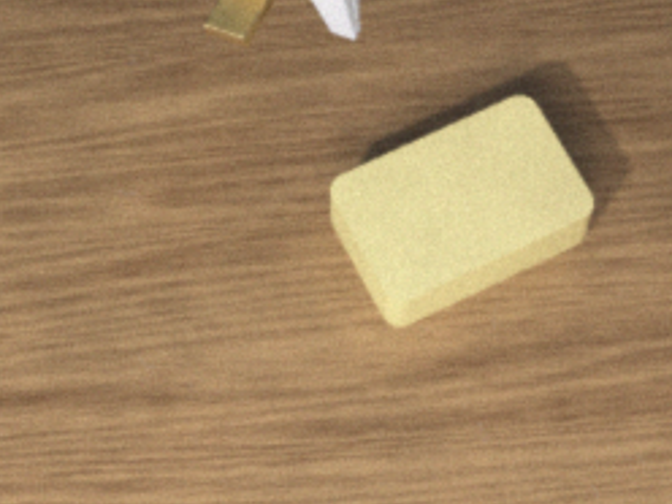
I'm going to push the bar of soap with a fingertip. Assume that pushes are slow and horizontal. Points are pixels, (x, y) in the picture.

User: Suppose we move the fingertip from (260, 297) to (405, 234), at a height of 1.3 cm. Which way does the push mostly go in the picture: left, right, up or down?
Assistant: right

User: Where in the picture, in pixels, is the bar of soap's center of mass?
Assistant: (460, 210)

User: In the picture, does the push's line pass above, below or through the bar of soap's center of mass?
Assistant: Through it

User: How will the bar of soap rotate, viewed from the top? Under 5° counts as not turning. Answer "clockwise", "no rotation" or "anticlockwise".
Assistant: no rotation
